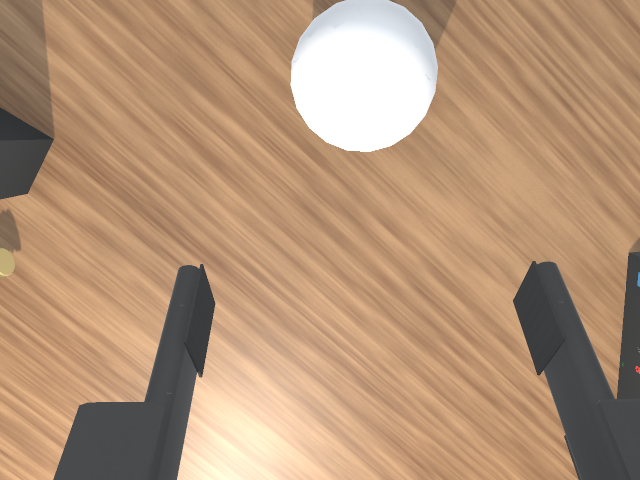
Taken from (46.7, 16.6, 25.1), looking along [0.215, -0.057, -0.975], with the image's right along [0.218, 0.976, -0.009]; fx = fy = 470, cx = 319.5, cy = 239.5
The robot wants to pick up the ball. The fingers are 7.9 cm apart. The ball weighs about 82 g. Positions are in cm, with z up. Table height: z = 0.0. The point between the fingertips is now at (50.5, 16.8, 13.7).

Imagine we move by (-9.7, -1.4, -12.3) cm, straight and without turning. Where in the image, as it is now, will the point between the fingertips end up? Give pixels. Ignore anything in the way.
(272, 12)

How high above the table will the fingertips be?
1.4 cm

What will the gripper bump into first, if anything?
The ball
